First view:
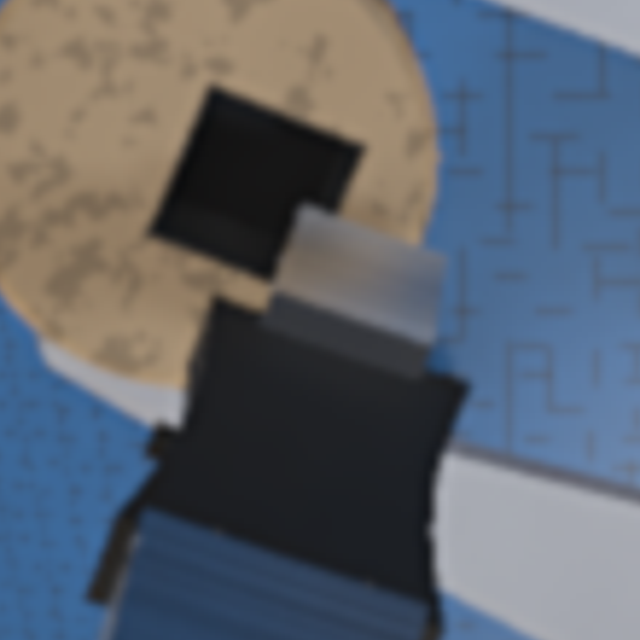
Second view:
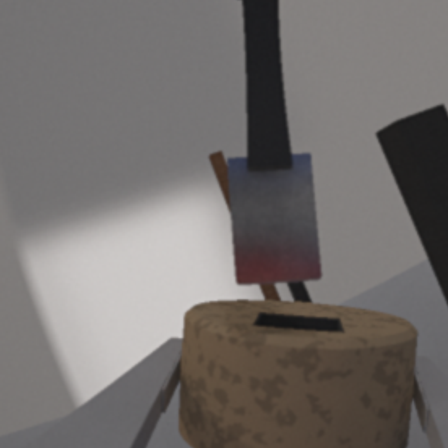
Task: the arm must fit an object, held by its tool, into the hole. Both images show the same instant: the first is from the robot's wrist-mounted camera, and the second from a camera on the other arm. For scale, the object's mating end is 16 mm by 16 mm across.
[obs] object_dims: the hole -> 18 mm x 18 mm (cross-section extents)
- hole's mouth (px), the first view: (256, 190)
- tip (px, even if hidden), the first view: (350, 293)
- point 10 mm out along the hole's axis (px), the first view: (255, 211)
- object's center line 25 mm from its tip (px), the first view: (324, 391)
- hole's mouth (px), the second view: (299, 322)
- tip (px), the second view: (278, 282)
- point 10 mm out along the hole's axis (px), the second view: (302, 278)
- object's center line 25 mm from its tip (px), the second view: (269, 160)
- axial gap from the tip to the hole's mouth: 10.1 mm
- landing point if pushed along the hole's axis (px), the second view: (275, 331)
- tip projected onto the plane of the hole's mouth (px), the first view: (347, 269)
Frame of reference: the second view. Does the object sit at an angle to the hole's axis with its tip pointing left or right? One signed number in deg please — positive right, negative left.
9
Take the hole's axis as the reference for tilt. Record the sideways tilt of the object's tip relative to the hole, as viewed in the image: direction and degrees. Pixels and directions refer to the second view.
Right, 9°
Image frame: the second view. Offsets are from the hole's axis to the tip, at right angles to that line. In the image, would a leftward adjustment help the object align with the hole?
No
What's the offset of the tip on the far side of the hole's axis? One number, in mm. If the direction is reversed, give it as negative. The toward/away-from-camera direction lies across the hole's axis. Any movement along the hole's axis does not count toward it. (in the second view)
-12.7
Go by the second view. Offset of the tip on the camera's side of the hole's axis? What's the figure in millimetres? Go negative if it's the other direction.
12.7
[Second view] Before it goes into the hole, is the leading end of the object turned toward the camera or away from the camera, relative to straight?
toward
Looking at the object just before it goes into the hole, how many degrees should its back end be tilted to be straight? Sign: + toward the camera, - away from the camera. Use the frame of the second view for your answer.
+5°
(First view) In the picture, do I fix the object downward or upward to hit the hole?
Fix it upward in the picture.
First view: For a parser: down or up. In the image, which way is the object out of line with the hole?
down
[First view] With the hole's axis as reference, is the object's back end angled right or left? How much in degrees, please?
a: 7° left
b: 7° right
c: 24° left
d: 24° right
a
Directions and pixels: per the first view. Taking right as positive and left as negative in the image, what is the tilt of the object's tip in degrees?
7°
